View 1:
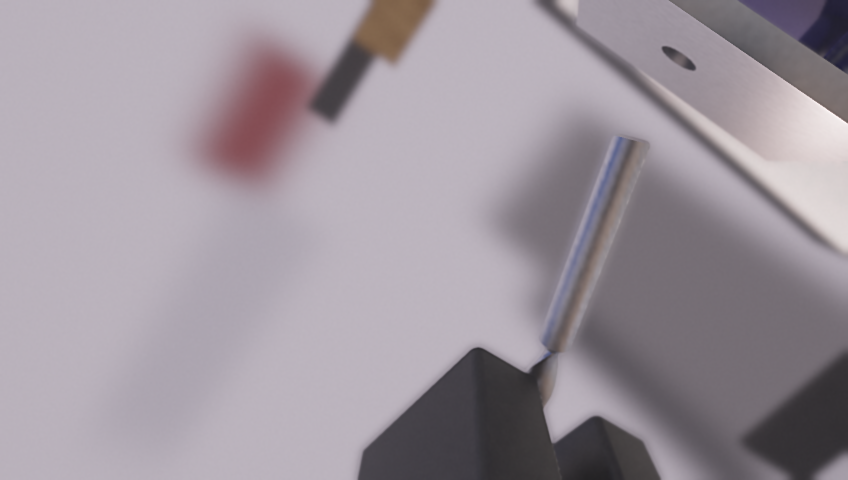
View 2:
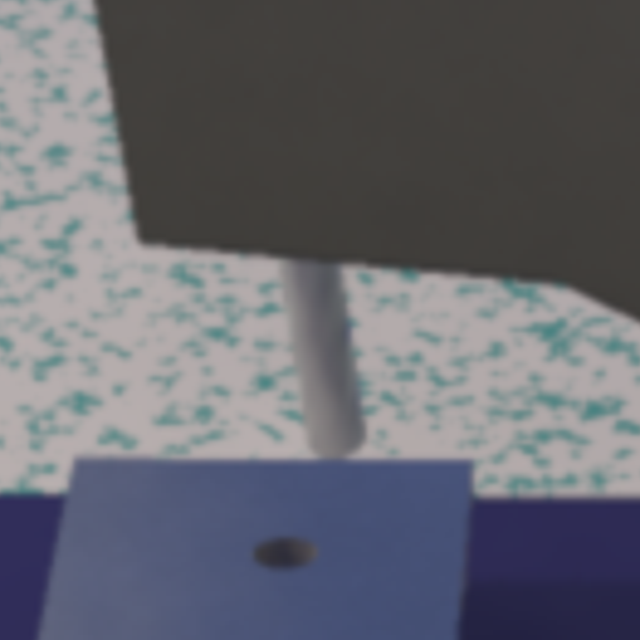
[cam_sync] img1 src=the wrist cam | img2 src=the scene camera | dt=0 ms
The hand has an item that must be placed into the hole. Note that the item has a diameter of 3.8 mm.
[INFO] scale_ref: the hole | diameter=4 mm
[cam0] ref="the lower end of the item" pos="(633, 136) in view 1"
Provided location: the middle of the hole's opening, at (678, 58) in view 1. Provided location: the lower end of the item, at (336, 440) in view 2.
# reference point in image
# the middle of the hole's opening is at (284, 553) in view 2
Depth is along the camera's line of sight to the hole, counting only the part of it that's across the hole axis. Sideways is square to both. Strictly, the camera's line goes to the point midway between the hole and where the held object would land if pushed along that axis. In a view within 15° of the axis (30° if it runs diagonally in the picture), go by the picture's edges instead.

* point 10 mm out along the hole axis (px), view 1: (608, 141)
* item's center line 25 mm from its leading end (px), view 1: (548, 357)
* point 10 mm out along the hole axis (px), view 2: (280, 409)
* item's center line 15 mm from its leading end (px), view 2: (311, 273)
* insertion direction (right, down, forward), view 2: [0.02, 0.92, 0.39]
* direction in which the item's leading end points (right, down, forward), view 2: [0.08, 0.72, 0.68]
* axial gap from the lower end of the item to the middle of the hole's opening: 8.6 mm
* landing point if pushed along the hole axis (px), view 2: (340, 564)
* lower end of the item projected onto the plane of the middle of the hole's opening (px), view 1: (699, 59)

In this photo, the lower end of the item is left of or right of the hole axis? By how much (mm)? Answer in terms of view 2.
right, 3.4 mm

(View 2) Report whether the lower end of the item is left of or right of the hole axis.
right

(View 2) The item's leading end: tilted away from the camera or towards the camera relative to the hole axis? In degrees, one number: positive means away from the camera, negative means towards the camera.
+20

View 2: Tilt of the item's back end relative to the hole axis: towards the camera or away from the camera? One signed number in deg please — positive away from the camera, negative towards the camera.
-20

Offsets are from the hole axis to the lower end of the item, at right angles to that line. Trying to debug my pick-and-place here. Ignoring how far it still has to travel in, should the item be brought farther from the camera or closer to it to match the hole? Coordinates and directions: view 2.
Farther

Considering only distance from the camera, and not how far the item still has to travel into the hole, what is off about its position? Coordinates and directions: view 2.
It is too close to the camera

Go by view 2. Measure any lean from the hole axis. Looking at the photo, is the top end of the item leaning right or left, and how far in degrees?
Left, 5°
